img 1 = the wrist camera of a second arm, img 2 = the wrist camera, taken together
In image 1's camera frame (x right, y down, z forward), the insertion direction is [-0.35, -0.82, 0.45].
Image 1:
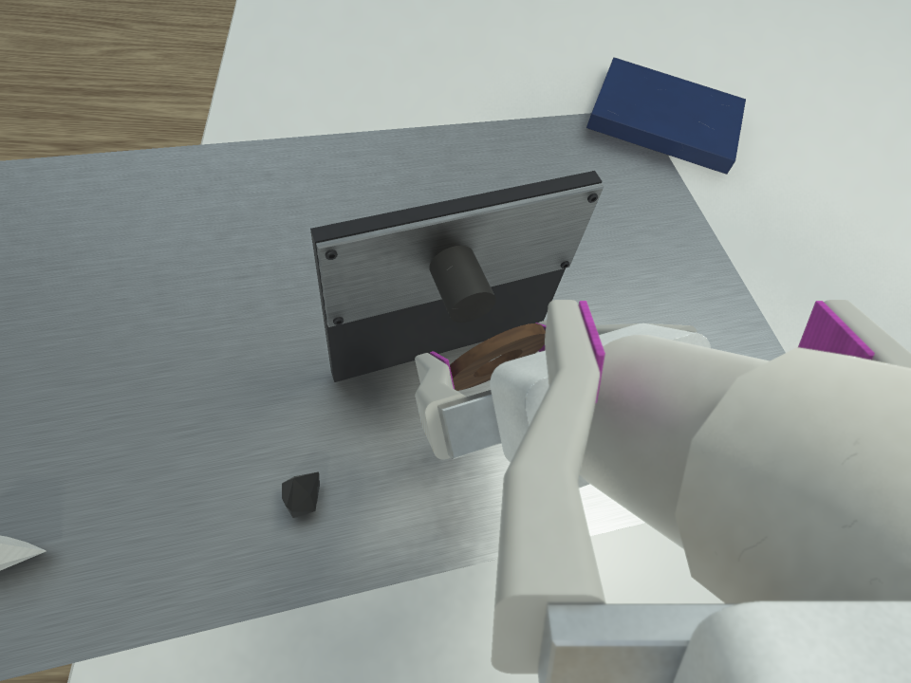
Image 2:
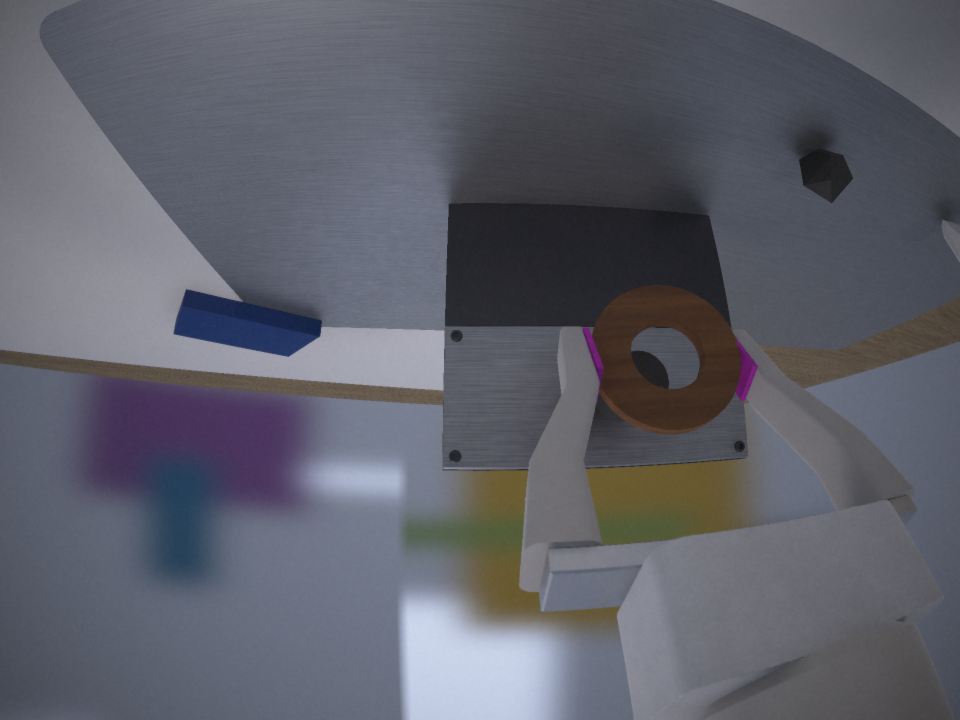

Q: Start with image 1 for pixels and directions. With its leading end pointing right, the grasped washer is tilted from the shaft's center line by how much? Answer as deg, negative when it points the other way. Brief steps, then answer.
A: Leading end at (492, 353)
10 mm back along its center line: (502, 371)
If it were straight, that would be at (500, 370)
The difference has a component of 1.1 px right
At about 2.14 px/mm, that's 1.1 / 2.14 = 0.5 mm
Its rear end leans asin(0.5 / 10) = 3° that way, so its leading end points left
Answer: -3
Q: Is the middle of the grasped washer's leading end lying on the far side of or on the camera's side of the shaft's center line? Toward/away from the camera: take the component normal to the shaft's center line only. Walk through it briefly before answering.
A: Image 1: leading end at (492, 353), shaft at (473, 307)
Image 2: leading end at (664, 359), shaft at (640, 380)
Let g be the gap along the axis, d the offset away from image 1's camera, and s the offset to the right in image 1
s ≈ -0.6 mm
In image 1 it looks 23.3 mm out along the axis: 0.87 g + 0.49 d = 23.3
In image 2 it looks -1.2 mm across the axis (down is positive): -0.98 d - 0.18 s = -1.2
Solving: g = 26.0 mm, d = 1.3 mm
Answer: far side
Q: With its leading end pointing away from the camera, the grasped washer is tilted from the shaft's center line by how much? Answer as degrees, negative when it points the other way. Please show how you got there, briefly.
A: If it were straight, the grasped washer would be seen about 65° from end-on
It's seen about 76° from end-on
Its rear end leans 76 - 65 = 11° away from the camera, so its leading end points towards the camera
Answer: -11
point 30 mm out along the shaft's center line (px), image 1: (496, 358)
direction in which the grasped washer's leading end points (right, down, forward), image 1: [-0.44, -0.85, 0.28]
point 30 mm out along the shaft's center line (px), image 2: (669, 360)
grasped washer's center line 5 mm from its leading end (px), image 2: (667, 353)
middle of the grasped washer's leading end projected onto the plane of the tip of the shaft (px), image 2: (640, 376)
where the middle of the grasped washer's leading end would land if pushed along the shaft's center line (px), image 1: (472, 309)
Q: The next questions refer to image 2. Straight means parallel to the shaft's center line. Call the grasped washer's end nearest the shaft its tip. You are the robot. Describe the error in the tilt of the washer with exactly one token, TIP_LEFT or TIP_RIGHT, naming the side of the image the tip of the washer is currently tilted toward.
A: TIP_RIGHT
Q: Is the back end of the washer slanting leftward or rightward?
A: It slants leftward.
